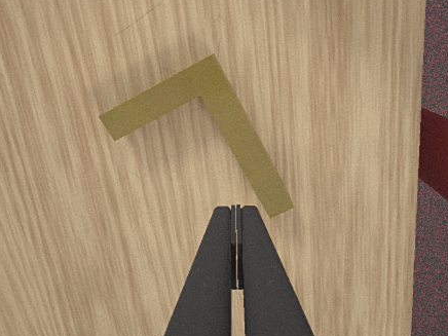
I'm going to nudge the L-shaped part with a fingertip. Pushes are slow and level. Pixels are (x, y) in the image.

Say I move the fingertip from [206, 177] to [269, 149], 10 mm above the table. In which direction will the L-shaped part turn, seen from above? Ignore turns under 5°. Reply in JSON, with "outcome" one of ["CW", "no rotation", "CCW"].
{"outcome": "CCW"}
